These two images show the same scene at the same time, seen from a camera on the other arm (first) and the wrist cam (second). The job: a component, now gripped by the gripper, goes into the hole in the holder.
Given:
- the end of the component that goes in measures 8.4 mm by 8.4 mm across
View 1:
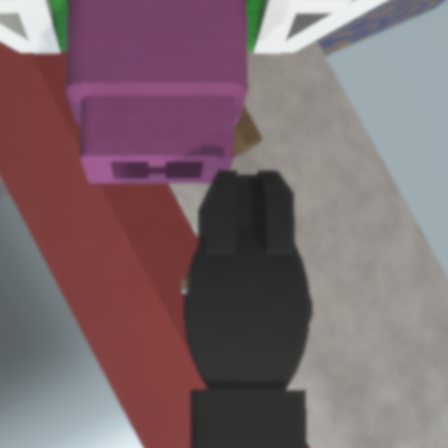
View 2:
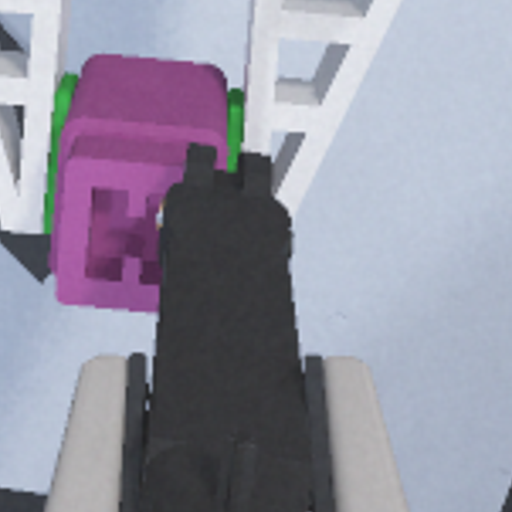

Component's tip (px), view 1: [244, 176]
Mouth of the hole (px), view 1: [157, 170]
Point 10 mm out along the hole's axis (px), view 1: [157, 263]
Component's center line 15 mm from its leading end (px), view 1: [246, 327]
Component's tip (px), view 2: [223, 180]
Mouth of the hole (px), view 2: [134, 237]
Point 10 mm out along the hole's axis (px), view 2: [127, 285]
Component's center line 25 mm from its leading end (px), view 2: [224, 295]
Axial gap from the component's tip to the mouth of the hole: 0.002 m
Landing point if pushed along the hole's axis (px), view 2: [223, 171]
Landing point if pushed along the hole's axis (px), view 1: [243, 155]
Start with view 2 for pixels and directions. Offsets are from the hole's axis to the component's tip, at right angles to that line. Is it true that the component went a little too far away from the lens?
No
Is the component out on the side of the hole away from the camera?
No
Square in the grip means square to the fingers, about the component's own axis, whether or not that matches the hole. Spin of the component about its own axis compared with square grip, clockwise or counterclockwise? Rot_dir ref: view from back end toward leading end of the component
Clockwise
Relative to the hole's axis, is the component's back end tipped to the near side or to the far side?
Near side
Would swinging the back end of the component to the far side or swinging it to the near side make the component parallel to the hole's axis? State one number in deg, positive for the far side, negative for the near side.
+2
